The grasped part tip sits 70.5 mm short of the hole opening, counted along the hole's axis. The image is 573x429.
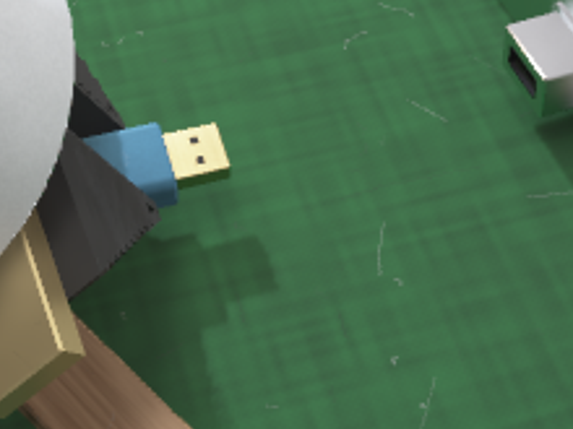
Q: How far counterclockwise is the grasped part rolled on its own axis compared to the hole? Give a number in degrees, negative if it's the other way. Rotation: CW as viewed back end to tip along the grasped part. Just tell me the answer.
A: -9.1

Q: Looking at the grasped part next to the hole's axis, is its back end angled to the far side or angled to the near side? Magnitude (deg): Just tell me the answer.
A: 2.7 degrees to the far side

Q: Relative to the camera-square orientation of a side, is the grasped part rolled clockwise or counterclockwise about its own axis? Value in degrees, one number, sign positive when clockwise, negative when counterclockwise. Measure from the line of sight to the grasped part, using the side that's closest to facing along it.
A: -34.4
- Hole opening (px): [522, 71]
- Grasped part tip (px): [223, 150]
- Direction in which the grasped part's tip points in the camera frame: [0.95, -0.24, 0.22]
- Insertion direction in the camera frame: [0.92, -0.30, 0.26]
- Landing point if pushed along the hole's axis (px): [516, 65]
